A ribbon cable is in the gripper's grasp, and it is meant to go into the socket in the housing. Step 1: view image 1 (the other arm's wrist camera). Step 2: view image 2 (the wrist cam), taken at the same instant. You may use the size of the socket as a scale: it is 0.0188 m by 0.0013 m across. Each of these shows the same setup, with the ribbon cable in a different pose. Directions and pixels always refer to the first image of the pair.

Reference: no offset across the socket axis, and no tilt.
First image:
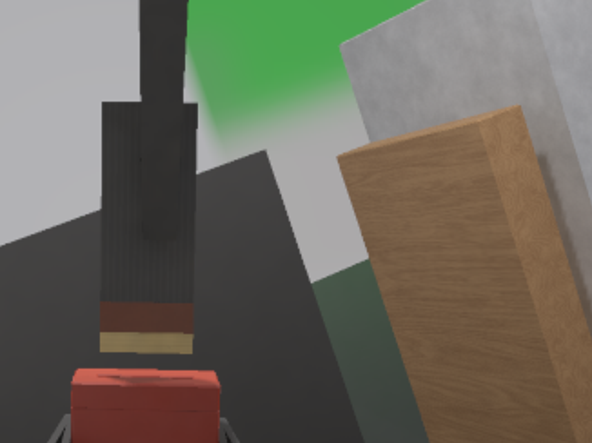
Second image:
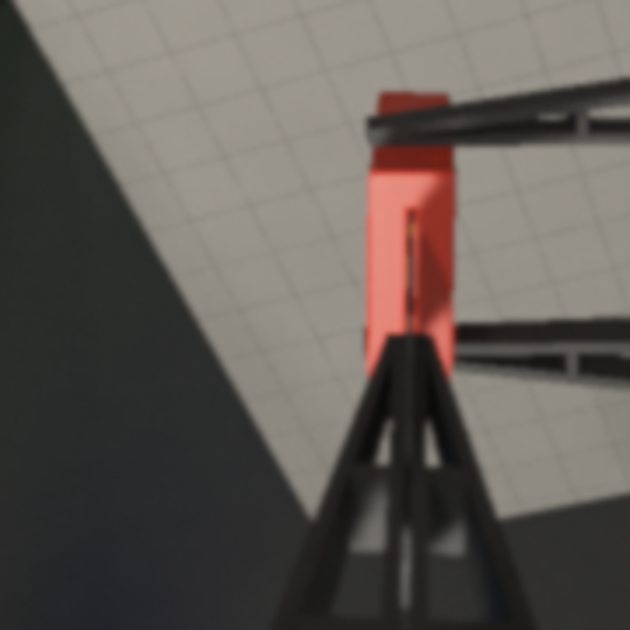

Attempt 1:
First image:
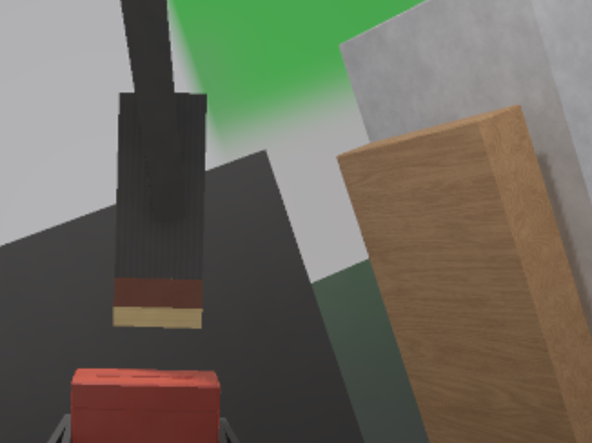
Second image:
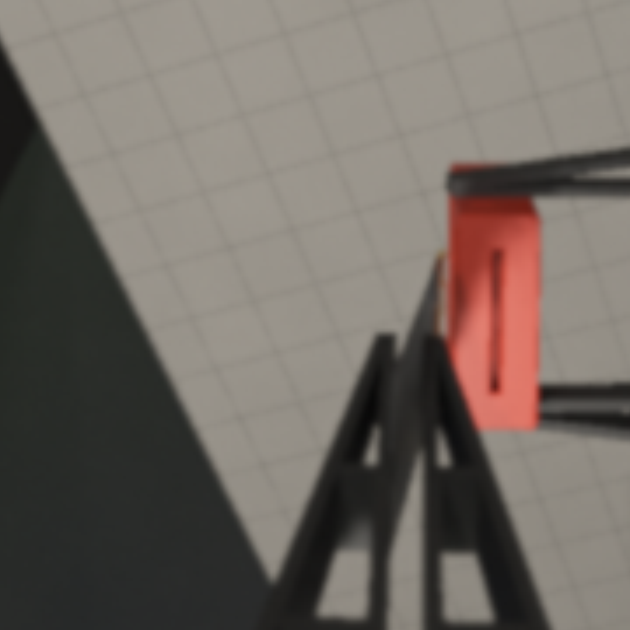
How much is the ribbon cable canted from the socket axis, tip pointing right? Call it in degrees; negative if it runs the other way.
0
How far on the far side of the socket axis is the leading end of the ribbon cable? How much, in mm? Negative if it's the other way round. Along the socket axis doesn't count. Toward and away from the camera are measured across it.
+7.8
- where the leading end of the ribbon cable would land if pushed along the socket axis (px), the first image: (156, 366)
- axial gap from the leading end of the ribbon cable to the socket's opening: 8.4 mm

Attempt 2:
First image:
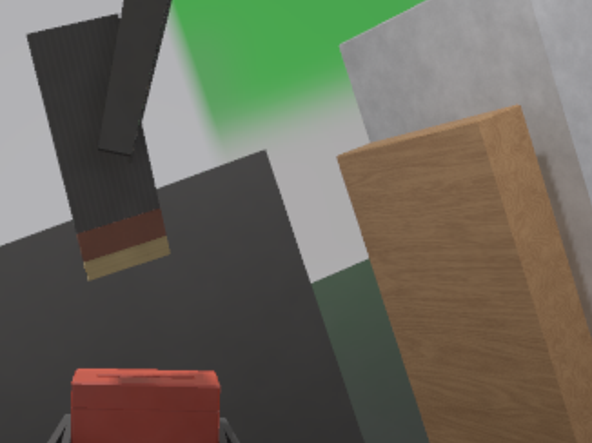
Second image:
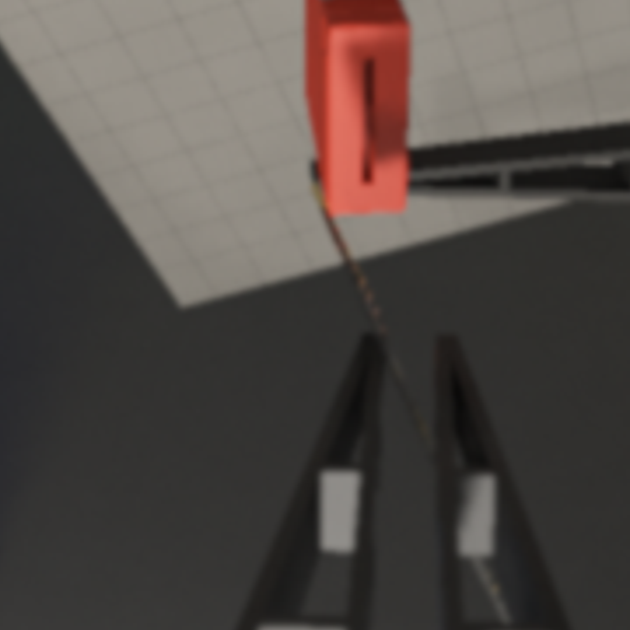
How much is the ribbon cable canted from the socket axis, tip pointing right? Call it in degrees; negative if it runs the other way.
+13
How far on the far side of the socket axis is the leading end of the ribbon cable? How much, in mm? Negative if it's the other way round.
+6.7
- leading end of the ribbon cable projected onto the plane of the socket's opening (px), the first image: (128, 367)
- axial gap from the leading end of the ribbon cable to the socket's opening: 21.0 mm

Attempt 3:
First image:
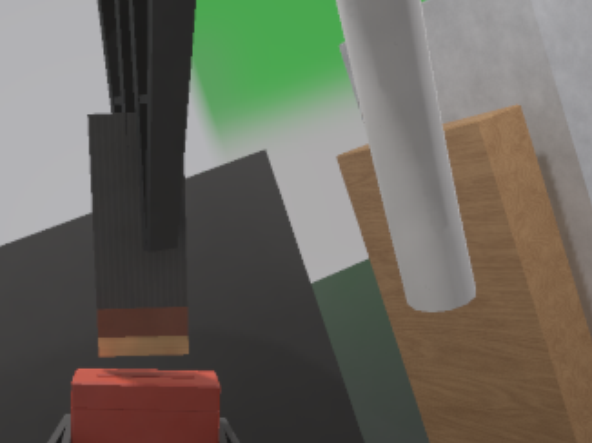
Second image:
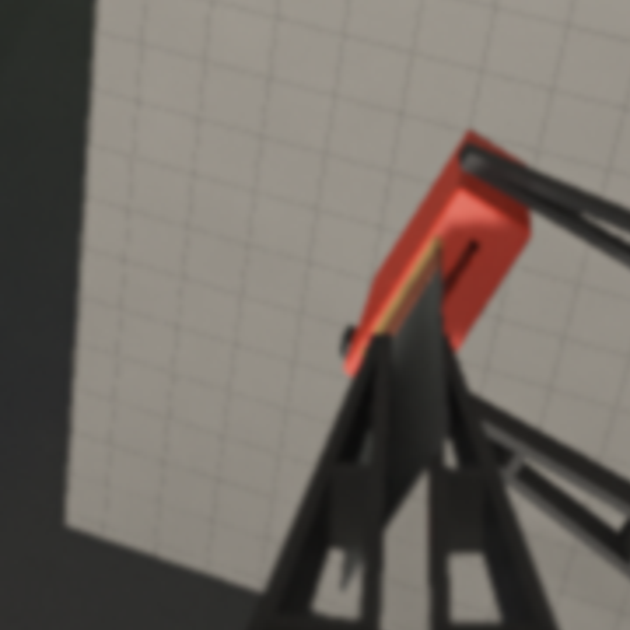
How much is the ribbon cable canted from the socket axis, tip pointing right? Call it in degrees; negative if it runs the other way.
+3
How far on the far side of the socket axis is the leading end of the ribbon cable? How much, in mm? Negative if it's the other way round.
+4.8
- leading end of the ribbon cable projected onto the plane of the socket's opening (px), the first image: (143, 370)
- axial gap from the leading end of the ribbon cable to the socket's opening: 3.2 mm

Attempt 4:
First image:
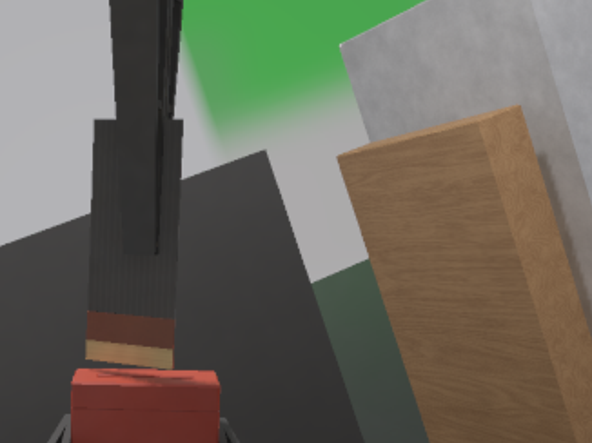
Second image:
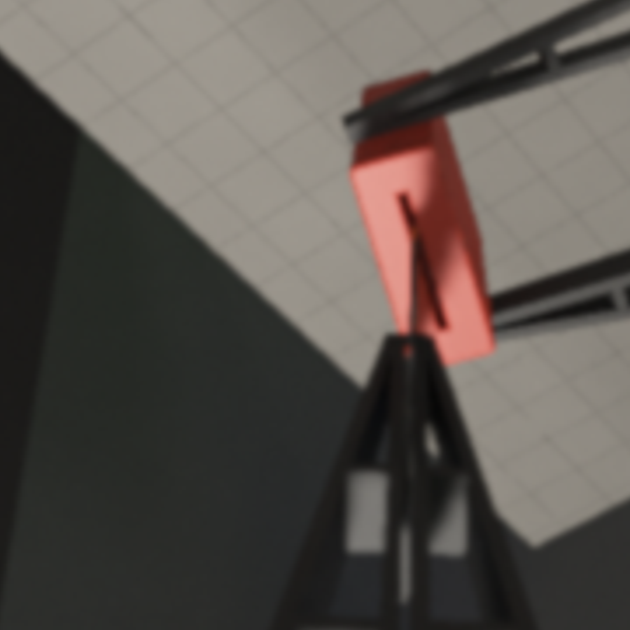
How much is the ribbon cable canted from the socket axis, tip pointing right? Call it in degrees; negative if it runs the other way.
-1
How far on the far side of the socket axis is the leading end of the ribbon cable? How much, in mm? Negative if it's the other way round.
+2.4
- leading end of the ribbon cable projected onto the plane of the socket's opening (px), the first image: (128, 372)
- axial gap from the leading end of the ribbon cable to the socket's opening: 1.8 mm

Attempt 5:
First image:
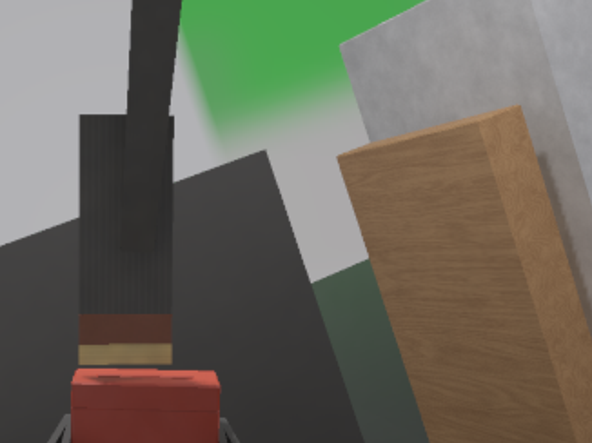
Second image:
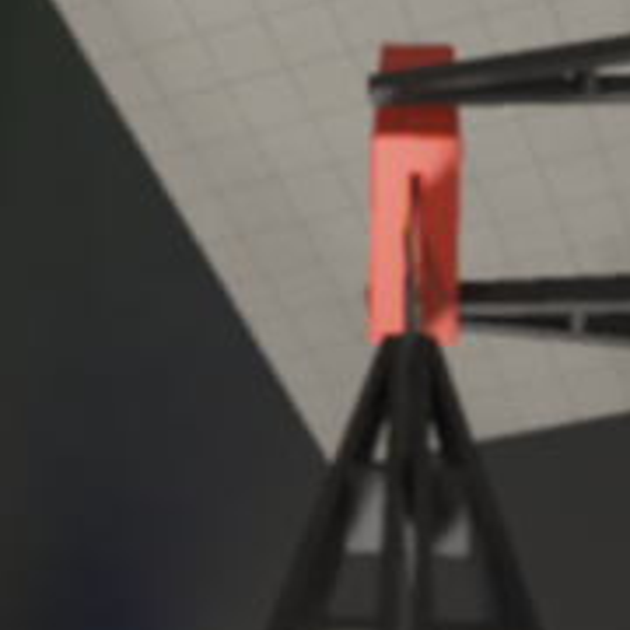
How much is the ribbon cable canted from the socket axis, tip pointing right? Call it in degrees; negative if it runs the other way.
0
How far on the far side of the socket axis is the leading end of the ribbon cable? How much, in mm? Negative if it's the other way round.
+0.1
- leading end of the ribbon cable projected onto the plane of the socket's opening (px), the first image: (125, 375)
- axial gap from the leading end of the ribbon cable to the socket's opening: 2.4 mm
